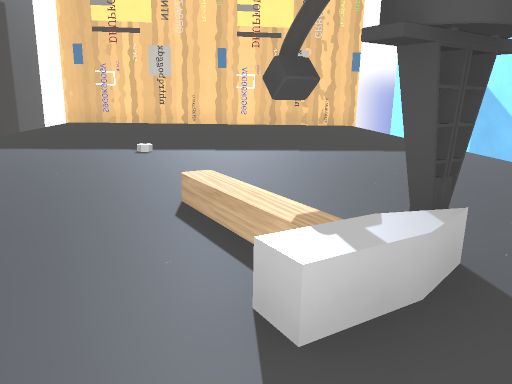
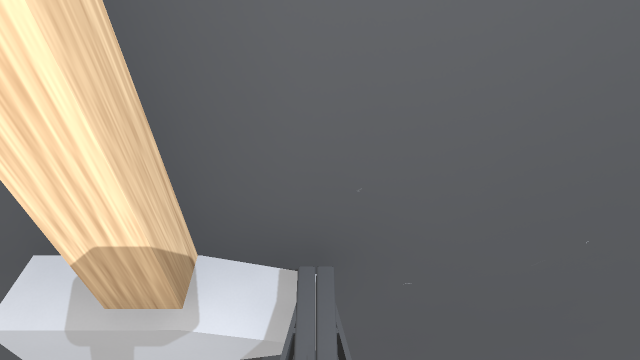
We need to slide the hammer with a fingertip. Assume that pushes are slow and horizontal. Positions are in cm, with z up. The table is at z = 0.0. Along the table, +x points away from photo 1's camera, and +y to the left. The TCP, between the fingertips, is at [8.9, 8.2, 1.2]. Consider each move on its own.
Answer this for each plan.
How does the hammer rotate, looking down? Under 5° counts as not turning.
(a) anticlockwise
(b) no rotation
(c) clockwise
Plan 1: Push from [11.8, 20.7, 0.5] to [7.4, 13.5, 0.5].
c
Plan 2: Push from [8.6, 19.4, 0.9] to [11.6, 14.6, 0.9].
c
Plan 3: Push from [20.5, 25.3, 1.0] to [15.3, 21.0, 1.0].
b
